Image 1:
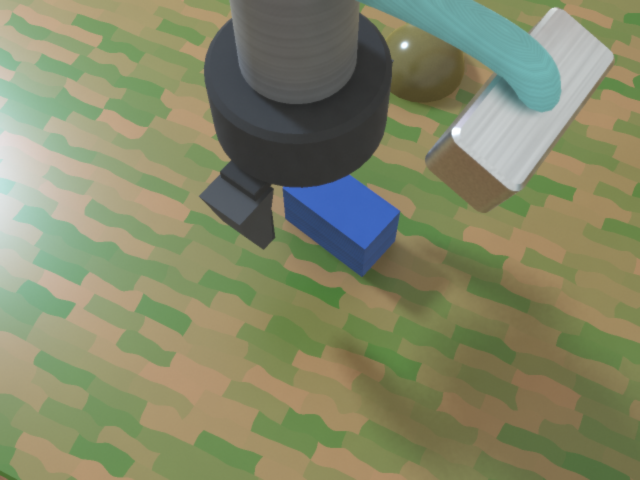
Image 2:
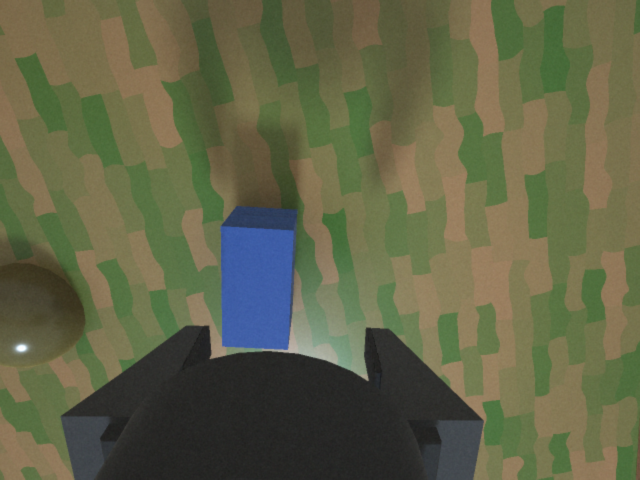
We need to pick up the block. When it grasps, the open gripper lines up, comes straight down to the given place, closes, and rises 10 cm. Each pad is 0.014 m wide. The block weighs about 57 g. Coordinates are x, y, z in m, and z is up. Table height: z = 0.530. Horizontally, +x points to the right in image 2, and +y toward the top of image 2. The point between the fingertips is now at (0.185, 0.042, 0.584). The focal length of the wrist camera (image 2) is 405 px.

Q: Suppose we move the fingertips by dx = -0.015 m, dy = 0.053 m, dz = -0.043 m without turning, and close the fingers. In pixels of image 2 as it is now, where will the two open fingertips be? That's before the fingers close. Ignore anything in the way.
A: (190, 190) and (325, 193)

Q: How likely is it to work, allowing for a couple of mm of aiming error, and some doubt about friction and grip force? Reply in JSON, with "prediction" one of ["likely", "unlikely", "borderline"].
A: {"prediction": "unlikely"}

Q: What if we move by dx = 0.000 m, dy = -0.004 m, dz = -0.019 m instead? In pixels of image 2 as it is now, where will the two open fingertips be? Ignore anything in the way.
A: (220, 325) and (358, 327)

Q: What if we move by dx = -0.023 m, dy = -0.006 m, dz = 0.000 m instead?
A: (155, 352) and (307, 354)
